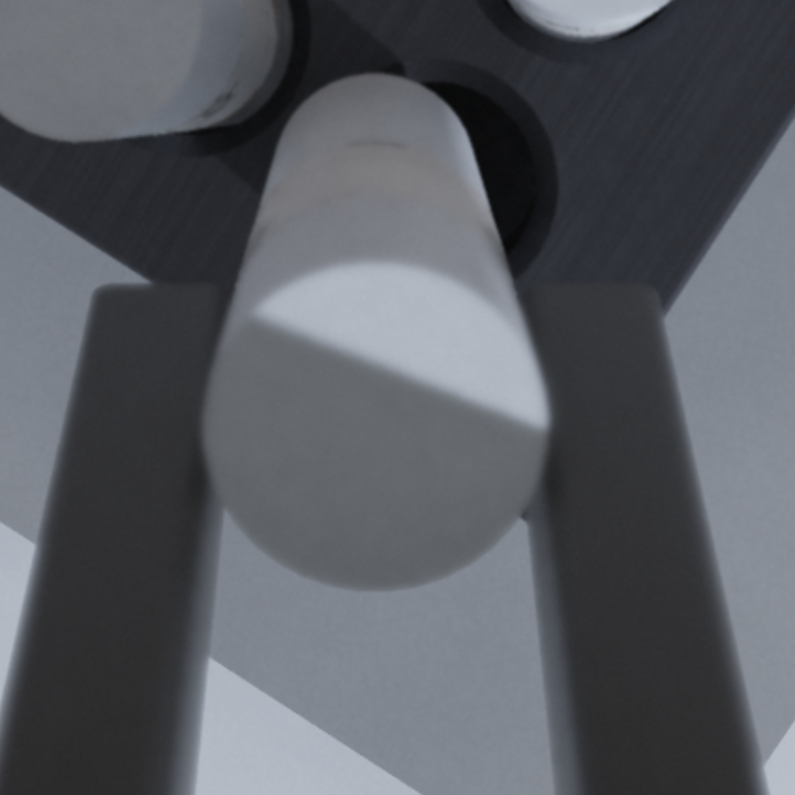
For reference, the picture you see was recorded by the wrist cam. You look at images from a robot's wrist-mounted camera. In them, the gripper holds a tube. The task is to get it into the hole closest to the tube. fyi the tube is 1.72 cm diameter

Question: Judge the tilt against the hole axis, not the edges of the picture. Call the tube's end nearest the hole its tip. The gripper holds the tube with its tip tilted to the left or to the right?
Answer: The tip is tilted to the left.
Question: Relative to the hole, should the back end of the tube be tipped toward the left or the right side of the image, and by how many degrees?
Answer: Toward the left side, 5 degrees
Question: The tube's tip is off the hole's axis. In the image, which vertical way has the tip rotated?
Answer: Up
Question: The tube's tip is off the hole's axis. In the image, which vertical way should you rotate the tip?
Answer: Down
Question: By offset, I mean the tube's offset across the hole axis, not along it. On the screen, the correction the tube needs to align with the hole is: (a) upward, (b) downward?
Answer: (b) downward
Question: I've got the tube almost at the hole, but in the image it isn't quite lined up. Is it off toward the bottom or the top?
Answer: top
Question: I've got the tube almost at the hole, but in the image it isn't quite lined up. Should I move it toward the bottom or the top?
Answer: bottom
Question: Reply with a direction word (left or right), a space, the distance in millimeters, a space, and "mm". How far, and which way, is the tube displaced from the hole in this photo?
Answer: left 5 mm
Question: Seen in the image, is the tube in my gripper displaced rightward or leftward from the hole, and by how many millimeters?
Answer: Leftward, 5 mm
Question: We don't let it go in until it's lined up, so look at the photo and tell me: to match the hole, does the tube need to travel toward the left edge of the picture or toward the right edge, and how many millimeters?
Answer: Toward the right edge, 5 mm
